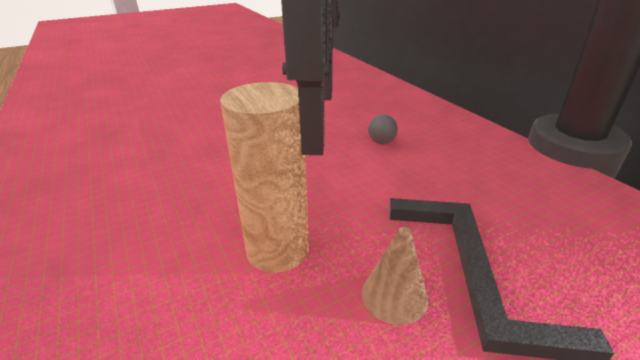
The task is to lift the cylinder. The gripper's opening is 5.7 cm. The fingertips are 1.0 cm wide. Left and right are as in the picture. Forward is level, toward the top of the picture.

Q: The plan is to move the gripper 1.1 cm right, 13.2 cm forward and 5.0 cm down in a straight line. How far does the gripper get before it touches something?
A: All the way
